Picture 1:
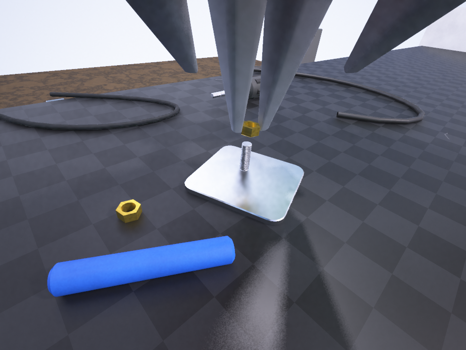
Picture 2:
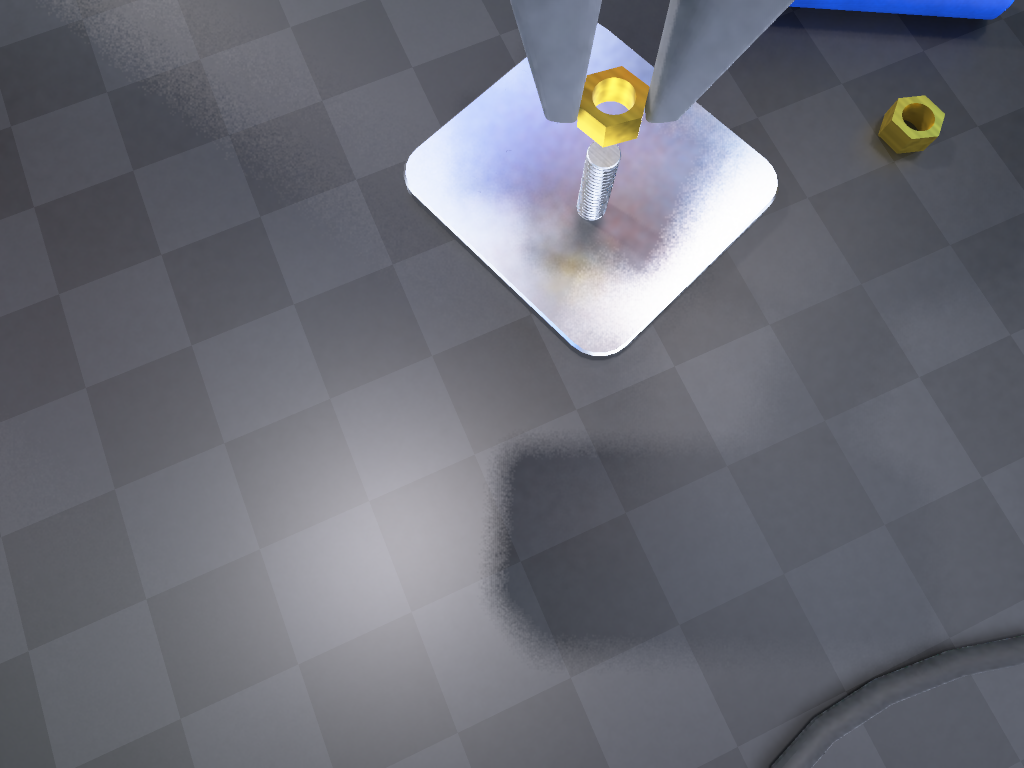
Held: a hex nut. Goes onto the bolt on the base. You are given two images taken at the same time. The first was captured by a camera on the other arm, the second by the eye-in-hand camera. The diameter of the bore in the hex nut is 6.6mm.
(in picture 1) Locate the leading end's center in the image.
(249, 133)

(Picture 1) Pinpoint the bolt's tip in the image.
(247, 143)

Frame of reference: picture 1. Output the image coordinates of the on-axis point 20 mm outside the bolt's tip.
(251, 110)

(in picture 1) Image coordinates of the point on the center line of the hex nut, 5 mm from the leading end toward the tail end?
(250, 124)

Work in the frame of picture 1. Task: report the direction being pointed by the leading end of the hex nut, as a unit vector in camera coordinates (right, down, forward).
[-0.13, 0.80, 0.58]

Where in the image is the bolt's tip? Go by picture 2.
(604, 153)

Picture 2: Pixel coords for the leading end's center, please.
(610, 118)

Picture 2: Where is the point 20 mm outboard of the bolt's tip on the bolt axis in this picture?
(625, 65)

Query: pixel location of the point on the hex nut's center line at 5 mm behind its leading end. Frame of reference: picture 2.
(614, 96)

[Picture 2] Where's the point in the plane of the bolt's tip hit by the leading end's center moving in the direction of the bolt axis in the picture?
(603, 147)

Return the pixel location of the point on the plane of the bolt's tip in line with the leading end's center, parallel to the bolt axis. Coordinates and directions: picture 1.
(247, 144)

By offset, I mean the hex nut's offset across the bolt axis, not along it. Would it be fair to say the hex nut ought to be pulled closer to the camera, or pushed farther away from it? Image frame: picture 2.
pulled

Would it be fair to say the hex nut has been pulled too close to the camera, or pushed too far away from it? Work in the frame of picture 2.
pushed

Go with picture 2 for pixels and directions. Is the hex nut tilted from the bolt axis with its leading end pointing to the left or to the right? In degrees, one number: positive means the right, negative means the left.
3

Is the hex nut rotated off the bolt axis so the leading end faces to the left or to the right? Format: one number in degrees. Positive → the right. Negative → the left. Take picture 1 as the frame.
-3

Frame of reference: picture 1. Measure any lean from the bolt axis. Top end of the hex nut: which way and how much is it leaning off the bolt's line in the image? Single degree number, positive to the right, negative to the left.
3°

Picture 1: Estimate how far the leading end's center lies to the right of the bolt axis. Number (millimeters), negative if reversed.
0.5

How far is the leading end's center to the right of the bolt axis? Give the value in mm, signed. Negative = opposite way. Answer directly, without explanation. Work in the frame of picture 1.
0.5
